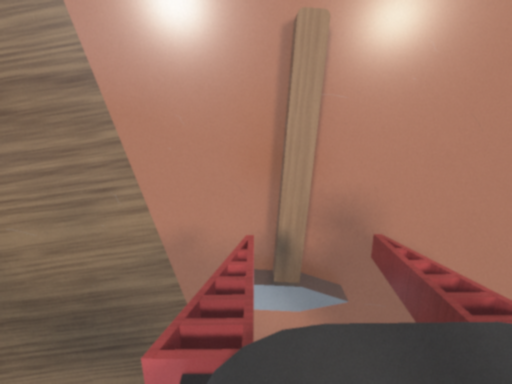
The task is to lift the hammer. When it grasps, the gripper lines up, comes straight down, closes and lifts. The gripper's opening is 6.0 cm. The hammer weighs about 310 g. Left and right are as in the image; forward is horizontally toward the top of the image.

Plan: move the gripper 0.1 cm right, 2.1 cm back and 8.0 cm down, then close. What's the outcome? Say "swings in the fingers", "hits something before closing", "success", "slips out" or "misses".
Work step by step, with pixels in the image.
Open fingertips: [256, 224] and [331, 223]
Their height above the table: 0.4 cm
Way in: clear.
The fingers overlap it by 1.3 cm from their tips.
Width at the pads: 2.1 cm
Once gripped, the pads press on it head-on.
Weight: about 310 g
Center of mass: [282, 275], 4.2 cm horizontally from the middle of where it's gripped
The pads can hold that.
Answer: success

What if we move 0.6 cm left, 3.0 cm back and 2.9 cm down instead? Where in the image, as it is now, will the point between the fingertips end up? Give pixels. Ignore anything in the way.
[291, 268]

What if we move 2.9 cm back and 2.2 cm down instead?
[303, 272]
